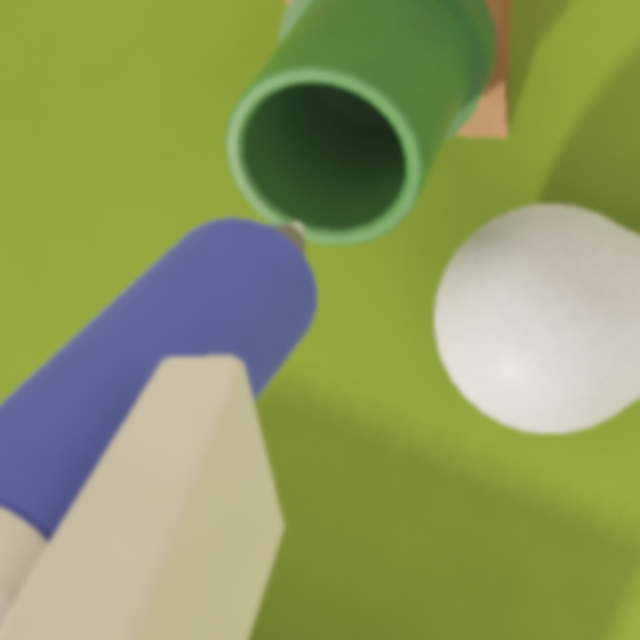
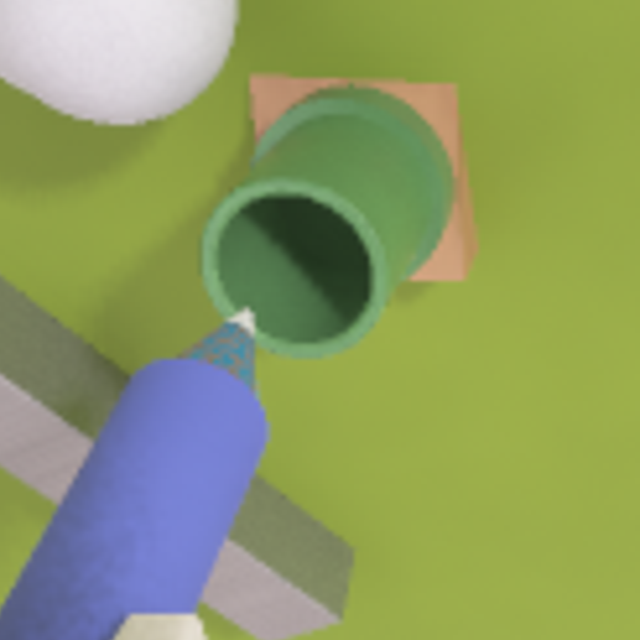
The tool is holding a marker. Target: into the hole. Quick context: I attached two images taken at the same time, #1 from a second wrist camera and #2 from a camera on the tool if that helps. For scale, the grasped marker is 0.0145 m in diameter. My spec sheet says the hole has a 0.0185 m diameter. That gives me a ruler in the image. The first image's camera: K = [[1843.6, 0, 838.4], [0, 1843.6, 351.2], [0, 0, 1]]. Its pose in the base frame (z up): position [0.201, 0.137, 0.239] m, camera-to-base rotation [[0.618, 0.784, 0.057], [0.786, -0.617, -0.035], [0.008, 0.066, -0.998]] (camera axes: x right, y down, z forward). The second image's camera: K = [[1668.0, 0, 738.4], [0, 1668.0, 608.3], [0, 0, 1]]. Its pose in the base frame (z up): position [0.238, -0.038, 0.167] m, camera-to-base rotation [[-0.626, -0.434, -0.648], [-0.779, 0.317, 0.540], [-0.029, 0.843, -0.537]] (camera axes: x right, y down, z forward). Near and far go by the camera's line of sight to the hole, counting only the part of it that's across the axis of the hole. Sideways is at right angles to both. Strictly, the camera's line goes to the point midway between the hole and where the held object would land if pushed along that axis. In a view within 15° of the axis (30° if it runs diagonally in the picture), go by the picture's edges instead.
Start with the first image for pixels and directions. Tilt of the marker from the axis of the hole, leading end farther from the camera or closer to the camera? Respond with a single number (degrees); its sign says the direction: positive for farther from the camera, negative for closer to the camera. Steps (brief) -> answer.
If it were straight, the marker would be seen about 32° from end-on
It's seen about 23° from end-on
Its tail end leans 32 - 23 = 9° closer to the camera, so its leading end points farther from the camera
So: 9

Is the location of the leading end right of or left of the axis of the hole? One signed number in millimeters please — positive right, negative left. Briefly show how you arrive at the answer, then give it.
Leading end at (297, 229), hole at (324, 159)
Gap along the axis ≈ 16.2 mm
Pushed straight in, it lands at (335, 164)
Its miss has a component of 11.7 px right
Scale that way ≈ 9.16 px/mm
Offset = 11.7 / 9.16 = 1.3 mm
So: 1.3
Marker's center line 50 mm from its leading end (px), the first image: (133, 409)
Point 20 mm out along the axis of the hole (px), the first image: (275, 241)
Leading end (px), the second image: (246, 315)
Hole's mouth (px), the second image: (293, 272)
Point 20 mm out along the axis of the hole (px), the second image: (248, 332)
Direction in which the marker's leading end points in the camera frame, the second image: [0.03, -0.65, 0.76]
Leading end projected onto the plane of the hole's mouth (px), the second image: (282, 267)

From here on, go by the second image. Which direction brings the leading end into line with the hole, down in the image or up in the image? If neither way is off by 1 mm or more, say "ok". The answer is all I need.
ok
